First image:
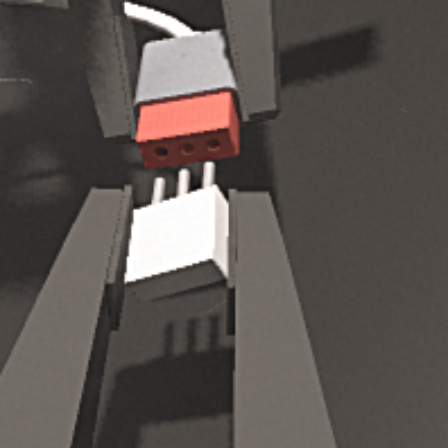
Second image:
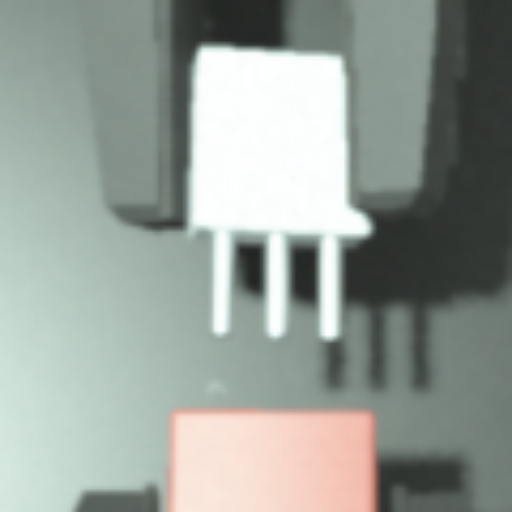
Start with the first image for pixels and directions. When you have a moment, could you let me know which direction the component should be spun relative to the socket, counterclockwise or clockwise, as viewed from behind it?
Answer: Clockwise
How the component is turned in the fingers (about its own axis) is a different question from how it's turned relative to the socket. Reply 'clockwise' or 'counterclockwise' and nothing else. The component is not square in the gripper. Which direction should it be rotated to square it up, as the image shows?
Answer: clockwise
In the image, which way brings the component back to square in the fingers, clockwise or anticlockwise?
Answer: clockwise
